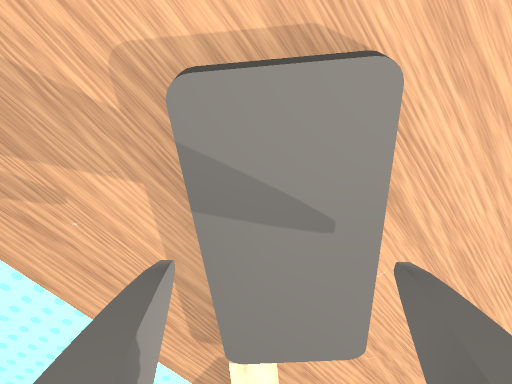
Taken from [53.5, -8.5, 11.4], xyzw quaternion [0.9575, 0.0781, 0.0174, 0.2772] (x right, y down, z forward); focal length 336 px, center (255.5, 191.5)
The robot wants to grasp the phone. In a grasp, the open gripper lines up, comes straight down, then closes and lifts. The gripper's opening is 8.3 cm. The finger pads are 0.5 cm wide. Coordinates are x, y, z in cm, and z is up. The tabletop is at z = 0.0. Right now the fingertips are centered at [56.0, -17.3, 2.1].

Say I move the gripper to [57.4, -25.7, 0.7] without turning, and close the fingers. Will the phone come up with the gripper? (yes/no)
no
